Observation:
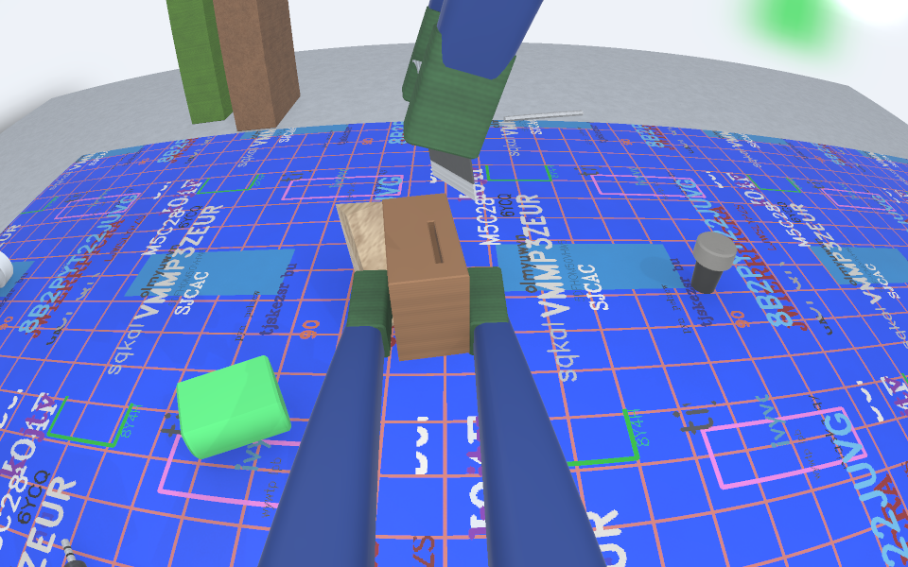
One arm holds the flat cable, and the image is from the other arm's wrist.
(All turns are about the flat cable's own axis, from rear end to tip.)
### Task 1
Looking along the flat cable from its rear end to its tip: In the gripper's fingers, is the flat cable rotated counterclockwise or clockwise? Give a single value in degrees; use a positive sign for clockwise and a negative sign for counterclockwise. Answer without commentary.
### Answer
-27.5

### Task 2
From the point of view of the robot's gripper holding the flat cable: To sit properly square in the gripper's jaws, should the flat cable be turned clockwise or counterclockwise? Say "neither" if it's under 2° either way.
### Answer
Clockwise

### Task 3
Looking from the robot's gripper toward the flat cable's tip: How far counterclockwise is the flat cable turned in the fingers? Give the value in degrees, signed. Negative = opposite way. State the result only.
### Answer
+27.5

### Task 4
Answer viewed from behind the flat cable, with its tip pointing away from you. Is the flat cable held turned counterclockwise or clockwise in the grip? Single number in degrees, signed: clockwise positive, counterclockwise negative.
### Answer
-27.5

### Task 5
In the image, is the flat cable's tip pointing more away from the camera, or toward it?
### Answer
Away
